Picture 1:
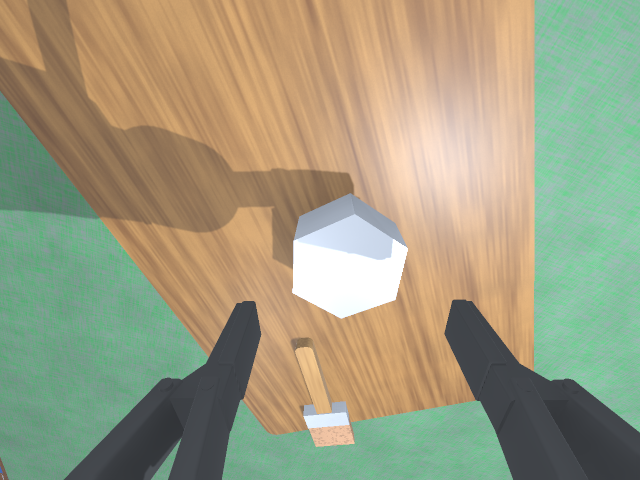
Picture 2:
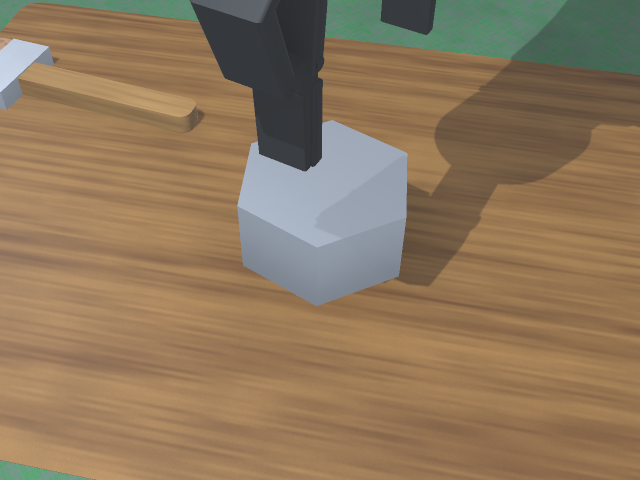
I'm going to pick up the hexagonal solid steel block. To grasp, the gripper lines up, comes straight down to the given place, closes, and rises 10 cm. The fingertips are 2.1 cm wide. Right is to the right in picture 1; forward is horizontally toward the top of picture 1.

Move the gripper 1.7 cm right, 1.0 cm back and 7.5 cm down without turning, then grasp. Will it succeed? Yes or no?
No

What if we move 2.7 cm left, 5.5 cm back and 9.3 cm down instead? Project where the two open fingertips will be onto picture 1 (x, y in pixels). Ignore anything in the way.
(257, 289) and (363, 288)

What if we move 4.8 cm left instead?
(166, 316) and (351, 315)

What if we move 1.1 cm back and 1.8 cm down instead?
(267, 309) and (431, 308)

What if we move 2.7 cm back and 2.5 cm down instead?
(271, 321) and (423, 321)

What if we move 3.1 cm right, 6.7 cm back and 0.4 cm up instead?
(319, 407) and (479, 408)

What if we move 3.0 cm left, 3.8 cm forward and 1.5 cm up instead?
(166, 272) and (405, 269)

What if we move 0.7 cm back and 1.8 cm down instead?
(266, 306) and (433, 304)

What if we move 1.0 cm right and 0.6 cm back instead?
(279, 327) and (465, 326)
